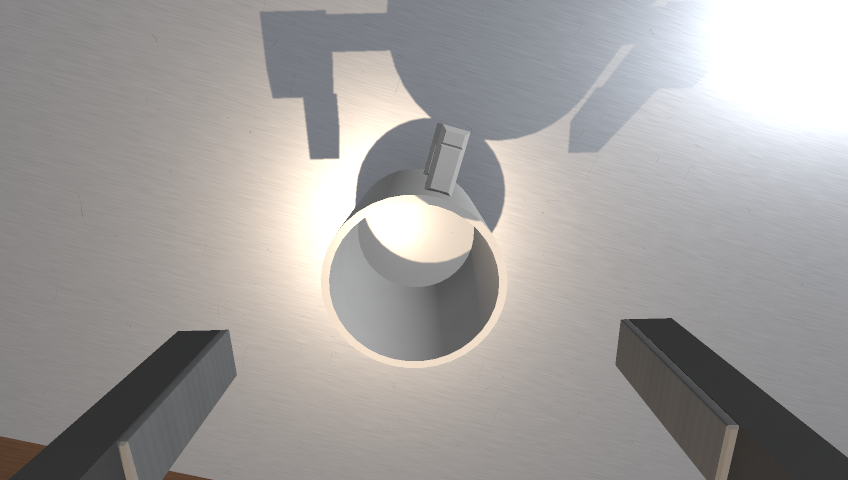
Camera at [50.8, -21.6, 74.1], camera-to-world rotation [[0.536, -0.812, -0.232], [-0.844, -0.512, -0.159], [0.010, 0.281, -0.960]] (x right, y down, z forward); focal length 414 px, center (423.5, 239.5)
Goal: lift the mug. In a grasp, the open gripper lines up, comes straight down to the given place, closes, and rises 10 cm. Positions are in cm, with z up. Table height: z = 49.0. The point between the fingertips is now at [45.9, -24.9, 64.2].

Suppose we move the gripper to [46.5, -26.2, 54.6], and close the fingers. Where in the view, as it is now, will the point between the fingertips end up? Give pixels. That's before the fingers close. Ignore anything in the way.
[452, 247]

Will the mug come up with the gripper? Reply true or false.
false
